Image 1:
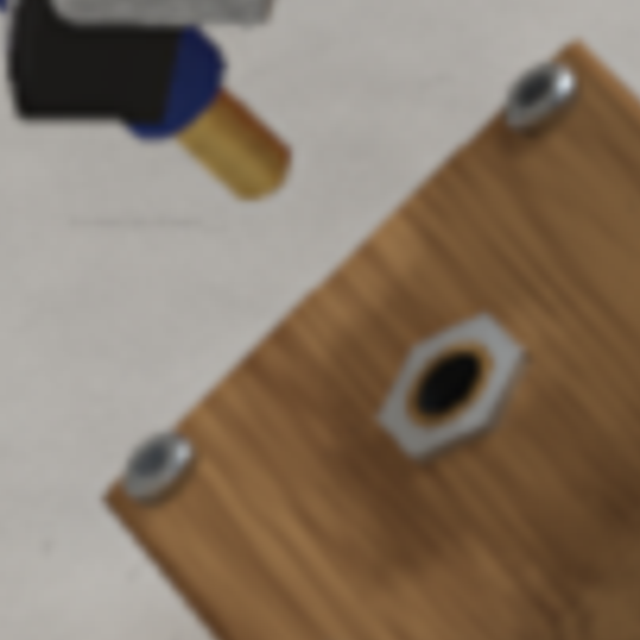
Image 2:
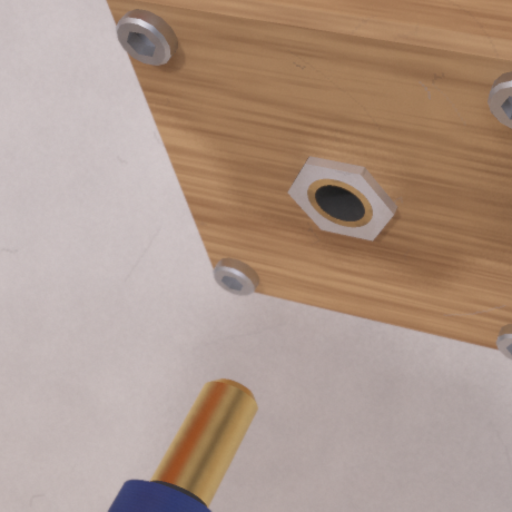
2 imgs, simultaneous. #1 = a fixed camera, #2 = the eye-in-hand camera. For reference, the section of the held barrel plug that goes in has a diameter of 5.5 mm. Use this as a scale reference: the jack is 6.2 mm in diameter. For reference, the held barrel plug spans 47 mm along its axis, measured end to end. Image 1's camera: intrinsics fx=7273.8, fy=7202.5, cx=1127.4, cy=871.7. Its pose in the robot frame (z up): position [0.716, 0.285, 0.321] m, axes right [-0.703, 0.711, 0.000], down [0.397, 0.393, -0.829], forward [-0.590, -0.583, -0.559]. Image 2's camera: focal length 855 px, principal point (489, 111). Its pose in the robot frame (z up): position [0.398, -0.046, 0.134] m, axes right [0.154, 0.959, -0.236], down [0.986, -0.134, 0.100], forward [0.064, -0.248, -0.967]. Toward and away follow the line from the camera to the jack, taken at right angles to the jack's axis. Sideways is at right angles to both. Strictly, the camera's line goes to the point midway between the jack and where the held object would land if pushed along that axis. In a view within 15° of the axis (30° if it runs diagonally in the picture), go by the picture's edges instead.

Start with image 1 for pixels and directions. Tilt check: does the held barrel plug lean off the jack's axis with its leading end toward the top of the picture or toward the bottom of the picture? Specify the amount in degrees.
up, 1 degree
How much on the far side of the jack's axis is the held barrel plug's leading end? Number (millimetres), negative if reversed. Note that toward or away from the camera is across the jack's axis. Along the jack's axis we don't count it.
-0.6
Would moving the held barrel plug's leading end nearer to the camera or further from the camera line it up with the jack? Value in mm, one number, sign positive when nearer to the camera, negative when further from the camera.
-0.6
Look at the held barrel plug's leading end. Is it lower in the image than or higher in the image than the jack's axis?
higher
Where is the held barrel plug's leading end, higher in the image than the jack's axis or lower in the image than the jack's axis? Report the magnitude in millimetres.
higher, 1.8 mm
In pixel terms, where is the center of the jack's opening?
(449, 384)
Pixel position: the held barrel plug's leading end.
(268, 178)
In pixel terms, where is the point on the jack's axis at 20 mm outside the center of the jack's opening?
(292, 233)
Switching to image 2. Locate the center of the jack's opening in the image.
(340, 203)
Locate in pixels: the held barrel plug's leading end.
(235, 390)
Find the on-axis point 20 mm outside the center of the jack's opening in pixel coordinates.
(260, 350)
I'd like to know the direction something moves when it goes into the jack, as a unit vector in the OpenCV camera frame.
[0.27, -0.66, 0.70]
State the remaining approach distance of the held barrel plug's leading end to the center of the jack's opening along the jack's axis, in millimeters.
25.3 mm
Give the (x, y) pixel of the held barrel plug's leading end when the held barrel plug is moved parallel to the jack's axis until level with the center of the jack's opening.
(341, 193)
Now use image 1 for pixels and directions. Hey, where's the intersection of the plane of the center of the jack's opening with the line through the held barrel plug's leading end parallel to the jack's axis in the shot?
(468, 371)
